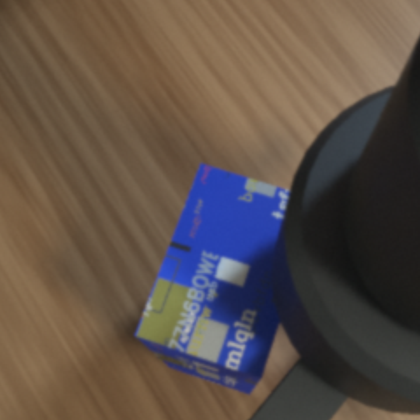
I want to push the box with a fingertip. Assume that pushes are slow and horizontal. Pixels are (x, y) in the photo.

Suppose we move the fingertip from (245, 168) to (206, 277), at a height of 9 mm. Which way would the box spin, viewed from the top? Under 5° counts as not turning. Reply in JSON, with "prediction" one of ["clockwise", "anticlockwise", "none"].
{"prediction": "anticlockwise"}
